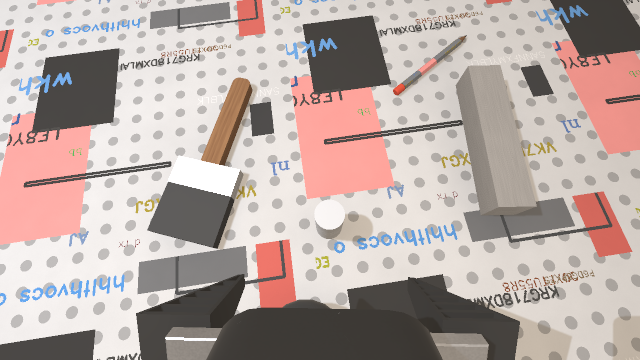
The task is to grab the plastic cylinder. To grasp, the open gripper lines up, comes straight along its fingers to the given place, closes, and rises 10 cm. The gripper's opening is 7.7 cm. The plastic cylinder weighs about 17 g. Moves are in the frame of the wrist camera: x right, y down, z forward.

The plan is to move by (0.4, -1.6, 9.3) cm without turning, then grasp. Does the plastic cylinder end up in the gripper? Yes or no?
Yes
